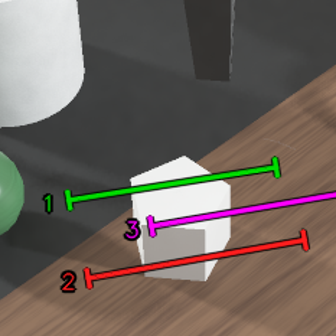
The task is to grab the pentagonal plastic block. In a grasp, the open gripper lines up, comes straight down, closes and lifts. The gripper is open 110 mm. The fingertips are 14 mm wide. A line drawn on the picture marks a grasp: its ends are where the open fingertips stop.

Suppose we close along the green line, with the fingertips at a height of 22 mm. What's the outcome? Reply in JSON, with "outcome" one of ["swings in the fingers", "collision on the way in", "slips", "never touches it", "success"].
{"outcome": "slips"}
